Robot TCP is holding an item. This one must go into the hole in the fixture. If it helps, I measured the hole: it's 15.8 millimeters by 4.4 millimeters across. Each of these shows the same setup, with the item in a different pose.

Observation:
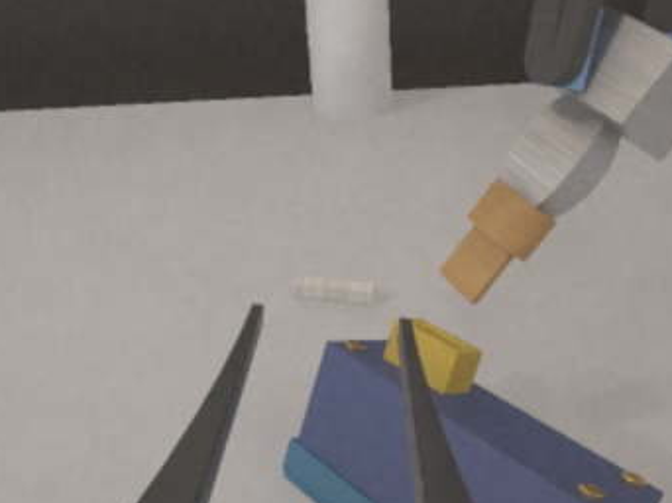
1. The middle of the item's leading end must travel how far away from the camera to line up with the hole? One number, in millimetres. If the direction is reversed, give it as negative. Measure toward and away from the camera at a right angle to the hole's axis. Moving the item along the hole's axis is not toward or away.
-3.1
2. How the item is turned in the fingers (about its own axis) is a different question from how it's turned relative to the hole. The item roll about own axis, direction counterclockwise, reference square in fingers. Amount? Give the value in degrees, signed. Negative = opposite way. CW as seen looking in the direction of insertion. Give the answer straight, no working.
+8
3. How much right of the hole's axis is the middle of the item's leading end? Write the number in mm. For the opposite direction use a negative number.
+0.6
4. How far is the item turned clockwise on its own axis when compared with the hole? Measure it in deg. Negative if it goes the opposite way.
0
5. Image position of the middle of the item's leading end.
(456, 288)

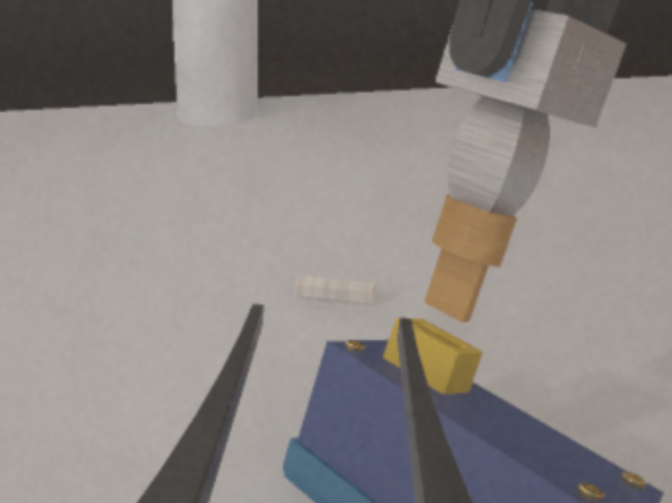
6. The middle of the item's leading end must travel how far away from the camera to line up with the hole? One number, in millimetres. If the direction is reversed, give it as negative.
0.0
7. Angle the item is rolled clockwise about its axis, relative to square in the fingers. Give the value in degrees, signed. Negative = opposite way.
0
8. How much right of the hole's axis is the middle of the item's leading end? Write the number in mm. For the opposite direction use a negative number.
0.0
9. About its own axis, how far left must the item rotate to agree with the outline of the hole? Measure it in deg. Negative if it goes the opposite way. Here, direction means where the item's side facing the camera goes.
0
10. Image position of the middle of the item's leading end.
(446, 312)

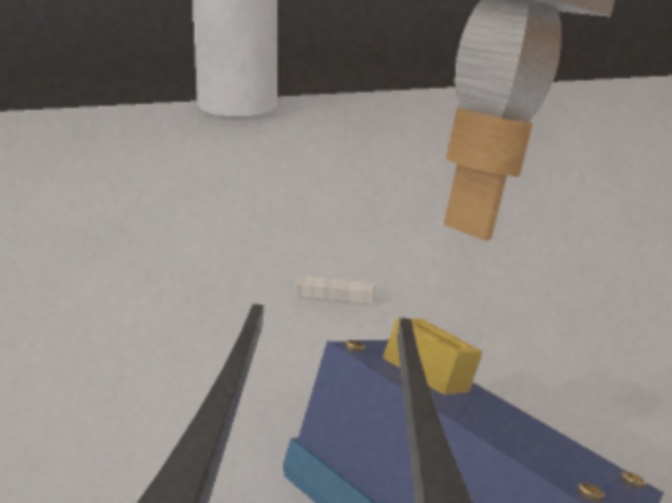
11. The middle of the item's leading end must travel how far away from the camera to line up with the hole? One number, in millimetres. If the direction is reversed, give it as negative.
+6.6
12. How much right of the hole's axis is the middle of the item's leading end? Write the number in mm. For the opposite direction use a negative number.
-1.4
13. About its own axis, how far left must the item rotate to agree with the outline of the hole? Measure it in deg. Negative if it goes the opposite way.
-3
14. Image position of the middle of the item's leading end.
(466, 232)

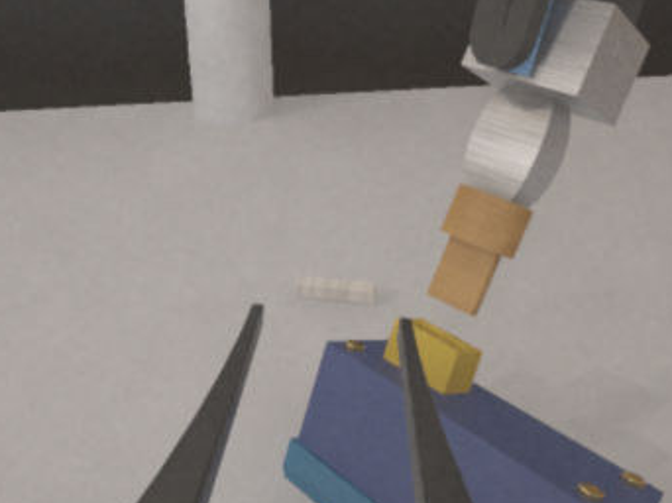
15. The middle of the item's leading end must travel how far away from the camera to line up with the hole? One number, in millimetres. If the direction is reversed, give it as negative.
+7.7
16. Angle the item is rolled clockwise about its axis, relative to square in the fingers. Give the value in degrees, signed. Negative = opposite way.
-7
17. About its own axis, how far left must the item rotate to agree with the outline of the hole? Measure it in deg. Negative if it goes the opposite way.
+7
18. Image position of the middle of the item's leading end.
(450, 305)

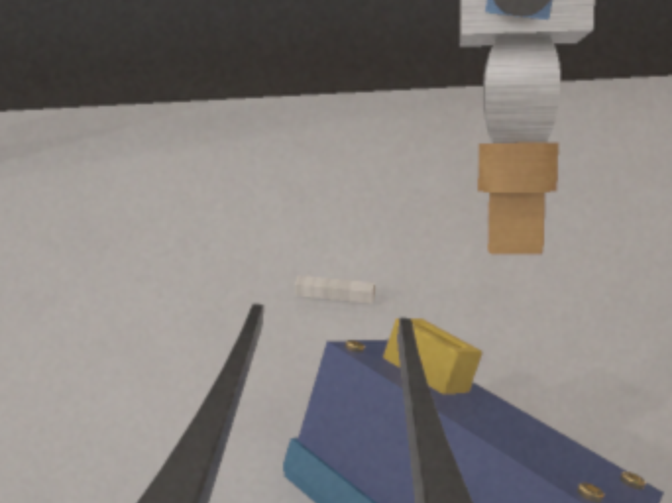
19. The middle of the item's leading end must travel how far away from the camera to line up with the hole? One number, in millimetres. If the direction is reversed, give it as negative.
-11.3
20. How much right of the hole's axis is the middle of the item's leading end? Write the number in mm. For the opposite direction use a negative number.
+12.2
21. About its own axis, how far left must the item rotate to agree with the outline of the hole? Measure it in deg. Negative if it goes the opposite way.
+39
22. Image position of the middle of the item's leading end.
(515, 253)

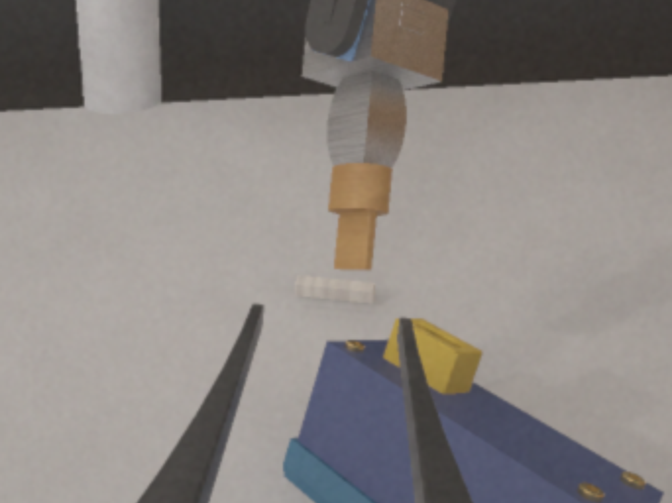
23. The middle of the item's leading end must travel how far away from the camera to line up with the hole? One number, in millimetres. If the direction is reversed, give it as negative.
-17.8
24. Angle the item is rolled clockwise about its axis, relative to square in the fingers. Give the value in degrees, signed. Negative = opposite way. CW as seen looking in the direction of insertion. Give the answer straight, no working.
+12
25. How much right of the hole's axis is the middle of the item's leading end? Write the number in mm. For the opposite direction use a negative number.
-28.1
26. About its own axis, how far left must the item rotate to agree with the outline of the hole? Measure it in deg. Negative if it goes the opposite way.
-7
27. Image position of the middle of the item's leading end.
(352, 269)

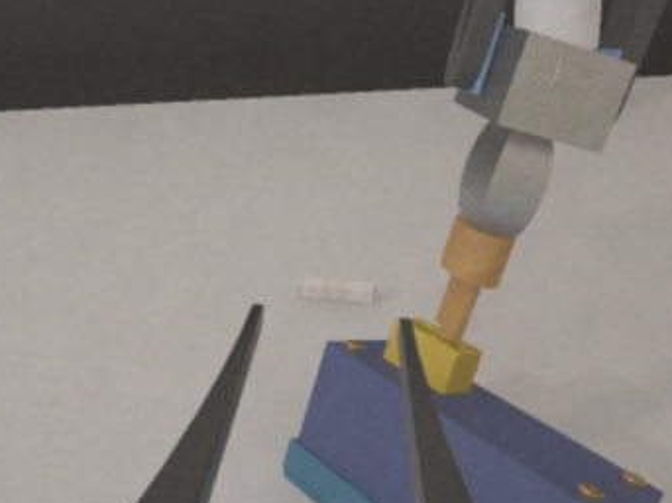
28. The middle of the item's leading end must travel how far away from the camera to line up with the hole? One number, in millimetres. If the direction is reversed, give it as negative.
+1.4
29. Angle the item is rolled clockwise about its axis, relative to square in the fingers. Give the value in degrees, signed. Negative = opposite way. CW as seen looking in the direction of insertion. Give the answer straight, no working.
-6
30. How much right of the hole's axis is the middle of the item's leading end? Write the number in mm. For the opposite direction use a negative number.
+1.8
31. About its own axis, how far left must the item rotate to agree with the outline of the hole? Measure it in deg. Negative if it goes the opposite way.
-30
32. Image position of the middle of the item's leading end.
(447, 330)

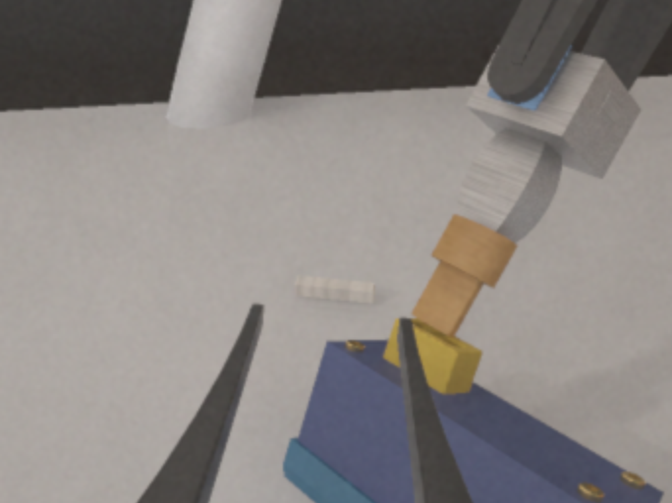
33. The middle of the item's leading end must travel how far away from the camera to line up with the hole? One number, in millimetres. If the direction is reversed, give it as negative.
-1.7
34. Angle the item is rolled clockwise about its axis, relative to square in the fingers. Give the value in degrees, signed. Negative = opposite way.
0
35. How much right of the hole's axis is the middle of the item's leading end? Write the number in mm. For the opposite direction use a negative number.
-2.5
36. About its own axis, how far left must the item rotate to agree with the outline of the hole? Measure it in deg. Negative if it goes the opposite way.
0
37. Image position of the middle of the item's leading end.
(431, 326)
